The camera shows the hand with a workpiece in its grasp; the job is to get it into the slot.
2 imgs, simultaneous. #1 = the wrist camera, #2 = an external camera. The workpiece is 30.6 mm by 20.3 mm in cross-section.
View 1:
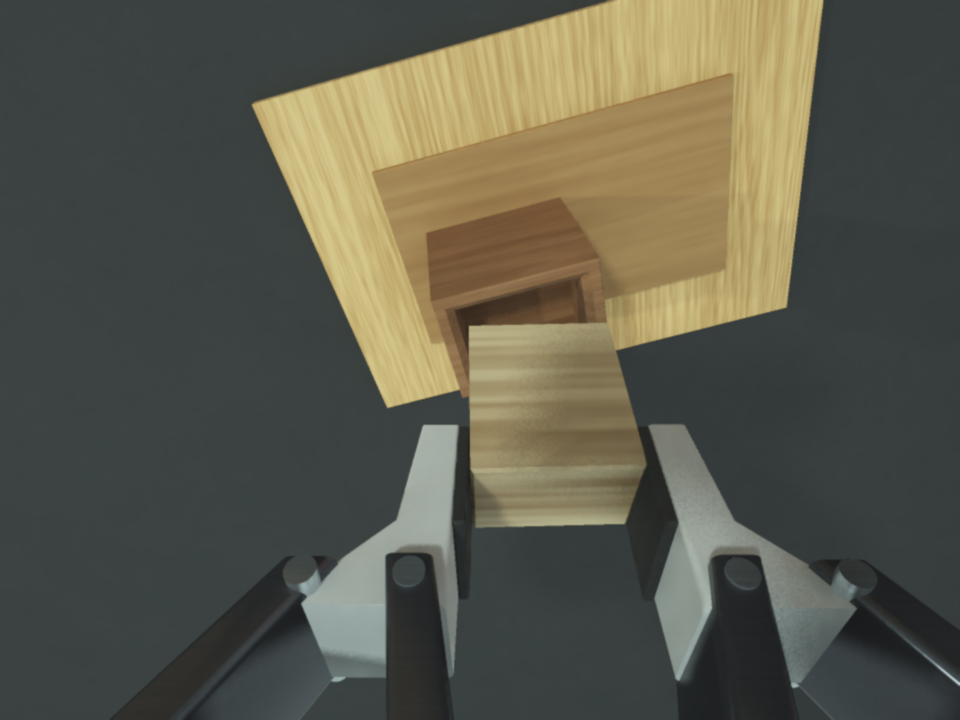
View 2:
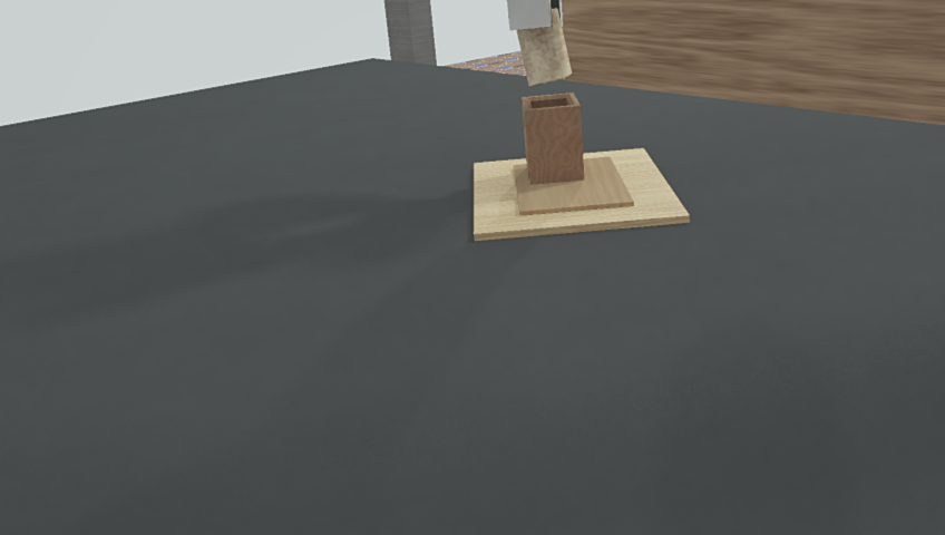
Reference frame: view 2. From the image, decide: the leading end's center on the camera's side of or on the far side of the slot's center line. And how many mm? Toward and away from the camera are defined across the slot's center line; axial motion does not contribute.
Camera's side, 0.3 mm
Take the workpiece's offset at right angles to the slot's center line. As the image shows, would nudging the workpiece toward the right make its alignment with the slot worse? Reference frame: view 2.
Yes
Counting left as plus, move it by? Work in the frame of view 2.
1.4 mm
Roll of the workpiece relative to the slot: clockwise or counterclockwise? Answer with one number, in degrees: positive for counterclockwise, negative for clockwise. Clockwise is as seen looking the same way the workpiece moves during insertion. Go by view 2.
-12
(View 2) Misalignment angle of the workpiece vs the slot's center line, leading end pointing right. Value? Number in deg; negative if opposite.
9
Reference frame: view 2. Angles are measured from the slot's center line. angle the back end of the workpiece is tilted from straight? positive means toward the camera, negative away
-6°
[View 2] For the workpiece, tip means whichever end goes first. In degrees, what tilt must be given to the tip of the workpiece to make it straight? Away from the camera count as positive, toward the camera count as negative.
+6°
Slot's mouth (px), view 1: (526, 333)
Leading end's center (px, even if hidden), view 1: (535, 355)
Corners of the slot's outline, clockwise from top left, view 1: (455, 314), (582, 280), (592, 351), (475, 381)
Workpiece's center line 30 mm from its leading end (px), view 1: (549, 463)
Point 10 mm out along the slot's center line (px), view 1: (533, 356)
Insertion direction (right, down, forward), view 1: [-0.10, -0.58, 0.81]
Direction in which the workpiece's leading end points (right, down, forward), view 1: [-0.02, -0.72, 0.70]
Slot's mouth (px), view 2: (549, 101)
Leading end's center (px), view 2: (551, 80)
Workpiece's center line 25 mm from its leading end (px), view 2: (541, 36)
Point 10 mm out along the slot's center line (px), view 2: (548, 83)
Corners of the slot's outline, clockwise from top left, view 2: (529, 97), (566, 94), (571, 104), (532, 107)
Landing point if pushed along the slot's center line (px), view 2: (552, 101)
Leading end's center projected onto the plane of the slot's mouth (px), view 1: (526, 328)
